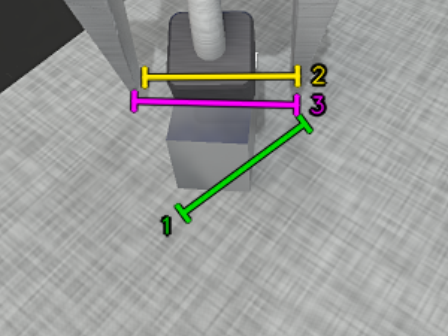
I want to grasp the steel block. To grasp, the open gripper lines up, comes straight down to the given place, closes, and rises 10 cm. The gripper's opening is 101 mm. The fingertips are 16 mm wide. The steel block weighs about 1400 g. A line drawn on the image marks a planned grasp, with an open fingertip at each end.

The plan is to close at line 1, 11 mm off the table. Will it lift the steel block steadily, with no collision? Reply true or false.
false
